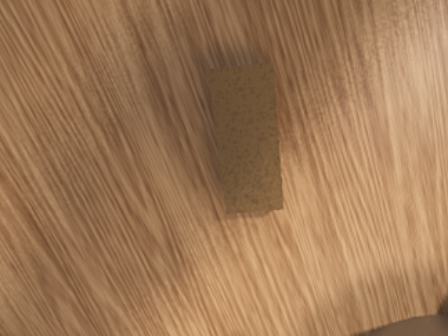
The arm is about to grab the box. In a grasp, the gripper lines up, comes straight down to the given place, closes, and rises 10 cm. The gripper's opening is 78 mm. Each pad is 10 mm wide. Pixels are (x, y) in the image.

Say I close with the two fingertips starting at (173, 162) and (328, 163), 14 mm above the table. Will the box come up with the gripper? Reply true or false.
true
